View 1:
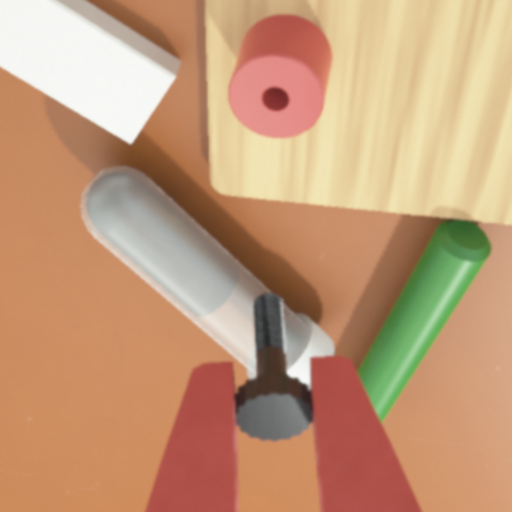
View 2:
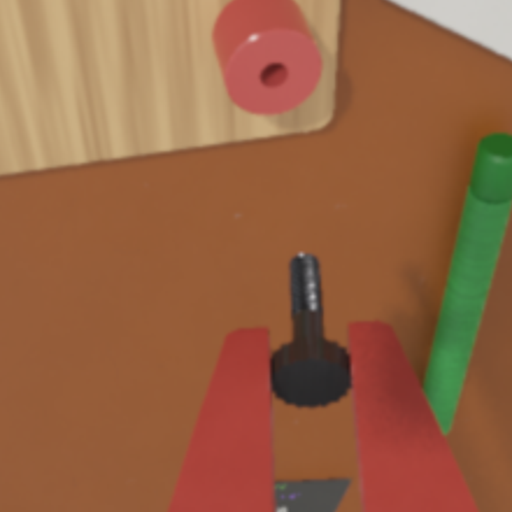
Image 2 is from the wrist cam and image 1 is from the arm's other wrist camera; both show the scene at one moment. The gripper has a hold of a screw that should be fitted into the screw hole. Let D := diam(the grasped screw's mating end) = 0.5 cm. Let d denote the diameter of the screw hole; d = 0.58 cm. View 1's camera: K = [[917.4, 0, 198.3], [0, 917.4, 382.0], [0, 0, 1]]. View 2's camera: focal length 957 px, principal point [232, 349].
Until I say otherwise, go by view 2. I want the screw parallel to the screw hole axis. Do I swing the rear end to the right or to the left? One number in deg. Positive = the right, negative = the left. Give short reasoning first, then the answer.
Tip at [304, 263]
20 mm back along its center line: [309, 361]
If it were straight, that would be at [335, 358]
The difference has a component of 25.2 px to the left
At about 6.87 px/mm, that's 25.2 / 6.87 = 3.7 mm
Its rear end leans asin(3.7 / 20) = 11° that way, so its tip points to the right
Final answer: 11
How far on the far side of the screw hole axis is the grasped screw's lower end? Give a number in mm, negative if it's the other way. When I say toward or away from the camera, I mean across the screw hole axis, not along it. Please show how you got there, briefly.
View 2: tip at [304, 263], screw hole at [274, 75]
View 1: tip at [267, 302], screw hole at [275, 99]
Let g be the gap along the axis, d the offset away from view 2's camera, and s the offset to the right in view 2
s ≈ -5.7 mm
In view 2 it looks 28.7 mm out along the axis: 0.59 g + 0.8 d + 0.02 s = 28.7
In view 1 it looks 31.6 mm out along the axis: 0.57 g - 0.74 d + 0.36 s = 31.6
Solving: g = 54.0 mm, d = -3.8 mm
Final answer: -3.8
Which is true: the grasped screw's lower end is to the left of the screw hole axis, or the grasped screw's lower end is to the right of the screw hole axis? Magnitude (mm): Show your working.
Tip at [304, 263], screw hole at [274, 75]
Gap along the axis ≈ 53.9 mm
Pushed straight in, it lands at [240, 69]
Its miss has a component of 29.6 px to the left
Scale that way ≈ 5.14 px/mm
Offset = 29.6 / 5.14 = 5.8 mm
Final answer: 5.8 mm left
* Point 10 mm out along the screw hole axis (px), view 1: [268, 128]
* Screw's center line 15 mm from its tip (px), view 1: [271, 371]
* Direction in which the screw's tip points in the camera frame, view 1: [0.01, -0.78, 0.63]
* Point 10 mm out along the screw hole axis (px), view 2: [285, 105]
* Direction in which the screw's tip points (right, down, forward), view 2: [0.01, -0.78, 0.63]
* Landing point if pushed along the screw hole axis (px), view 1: [307, 112]
